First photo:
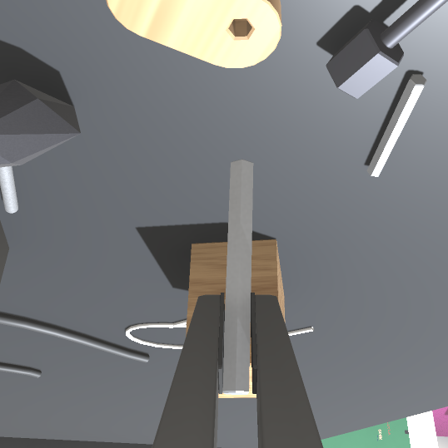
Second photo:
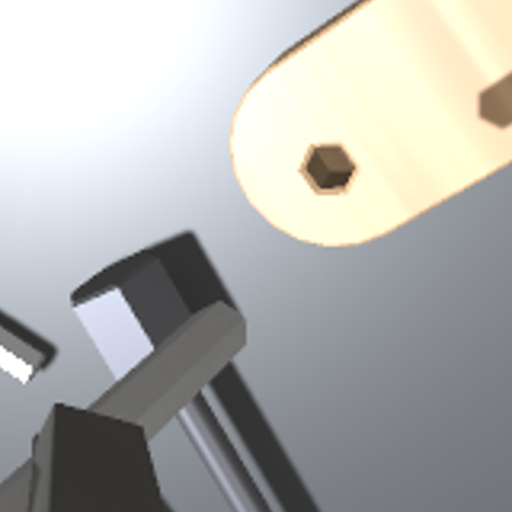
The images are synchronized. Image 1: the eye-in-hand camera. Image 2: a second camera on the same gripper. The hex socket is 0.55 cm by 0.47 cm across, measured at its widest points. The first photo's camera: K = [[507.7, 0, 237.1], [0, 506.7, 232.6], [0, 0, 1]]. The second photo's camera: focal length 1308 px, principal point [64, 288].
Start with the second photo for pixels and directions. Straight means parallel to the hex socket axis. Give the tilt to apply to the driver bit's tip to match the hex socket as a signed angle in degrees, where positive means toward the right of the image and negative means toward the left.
-6°

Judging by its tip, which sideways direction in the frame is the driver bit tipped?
Right

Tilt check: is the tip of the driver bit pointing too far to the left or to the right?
right

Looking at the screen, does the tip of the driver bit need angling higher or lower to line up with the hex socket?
Higher
